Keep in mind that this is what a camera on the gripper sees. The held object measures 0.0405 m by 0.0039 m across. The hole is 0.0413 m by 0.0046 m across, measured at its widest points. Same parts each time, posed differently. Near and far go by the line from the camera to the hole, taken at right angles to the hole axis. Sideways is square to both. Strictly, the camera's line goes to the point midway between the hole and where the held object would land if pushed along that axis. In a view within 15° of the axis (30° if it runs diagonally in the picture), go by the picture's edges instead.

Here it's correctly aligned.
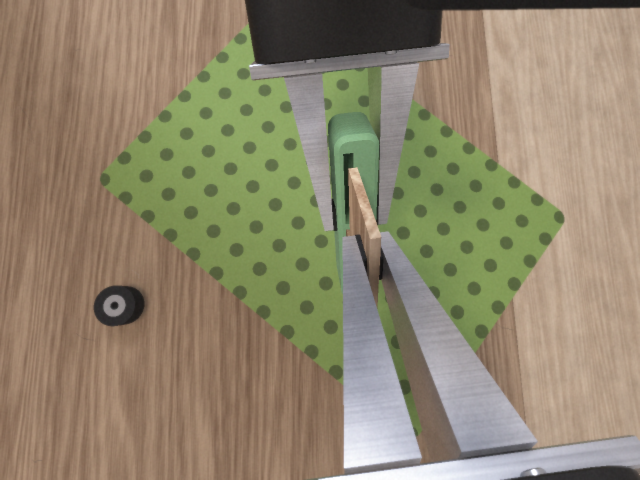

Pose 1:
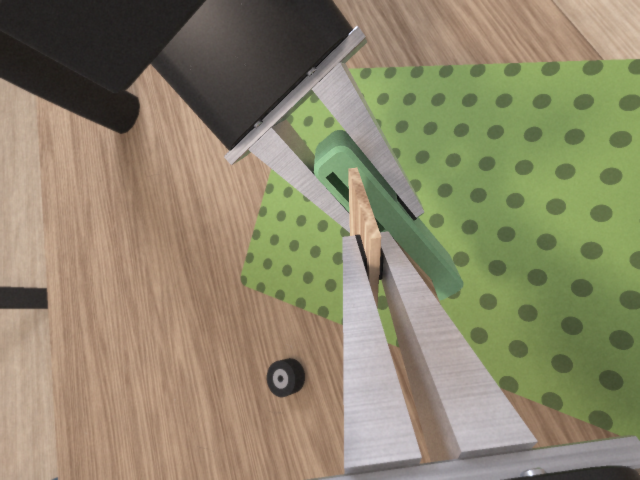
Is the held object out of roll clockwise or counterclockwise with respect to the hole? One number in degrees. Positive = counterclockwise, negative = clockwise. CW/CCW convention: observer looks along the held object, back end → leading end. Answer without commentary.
-37
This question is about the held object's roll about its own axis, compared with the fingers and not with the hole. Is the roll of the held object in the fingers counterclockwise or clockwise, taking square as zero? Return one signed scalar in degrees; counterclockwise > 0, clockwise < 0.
0
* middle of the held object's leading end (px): [353, 205]
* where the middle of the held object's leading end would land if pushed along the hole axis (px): [352, 199]
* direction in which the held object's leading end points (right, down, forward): [-0.10, -0.66, 0.75]
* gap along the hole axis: 7 mm

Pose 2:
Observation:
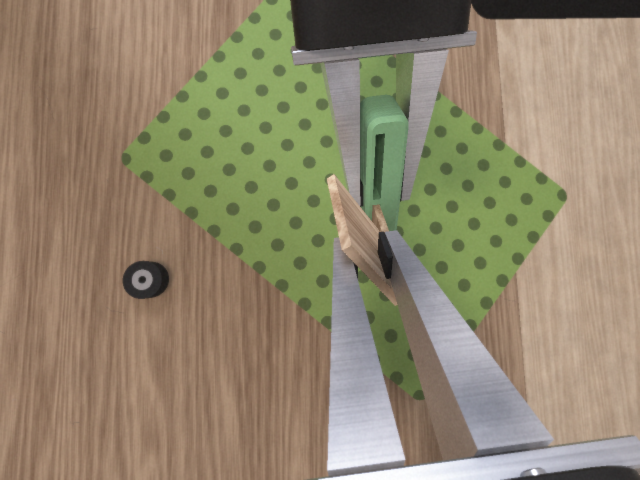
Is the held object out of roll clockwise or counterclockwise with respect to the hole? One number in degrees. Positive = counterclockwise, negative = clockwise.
31
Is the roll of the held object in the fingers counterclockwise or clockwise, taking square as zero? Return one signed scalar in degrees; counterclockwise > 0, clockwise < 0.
31
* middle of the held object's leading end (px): [354, 205]
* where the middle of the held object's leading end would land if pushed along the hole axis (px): [344, 168]
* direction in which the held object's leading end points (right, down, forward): [-0.10, -0.66, 0.75]
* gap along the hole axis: 31 mm

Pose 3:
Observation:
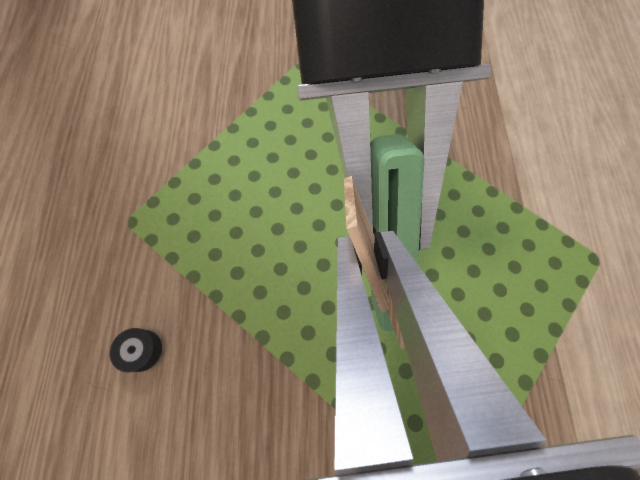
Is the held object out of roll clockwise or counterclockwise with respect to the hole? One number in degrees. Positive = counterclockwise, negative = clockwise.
17
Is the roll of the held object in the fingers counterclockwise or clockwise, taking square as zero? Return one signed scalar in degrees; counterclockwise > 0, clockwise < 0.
17
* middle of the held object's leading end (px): [362, 214]
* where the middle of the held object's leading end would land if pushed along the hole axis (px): [361, 213]
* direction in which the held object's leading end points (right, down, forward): [0.04, -0.52, 0.85]
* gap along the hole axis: 1 mm
